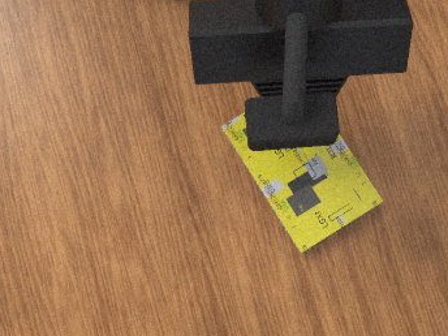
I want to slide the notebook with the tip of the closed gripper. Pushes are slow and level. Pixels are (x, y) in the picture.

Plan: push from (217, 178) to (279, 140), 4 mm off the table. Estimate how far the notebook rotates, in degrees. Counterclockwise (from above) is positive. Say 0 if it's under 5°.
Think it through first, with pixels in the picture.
In the picture, it goes mostly right.
The center of mass is at (301, 164).
The push's line passes above the center of mass.
Pushing right, above the center of mass, turns it clockwise.
Answer: -29
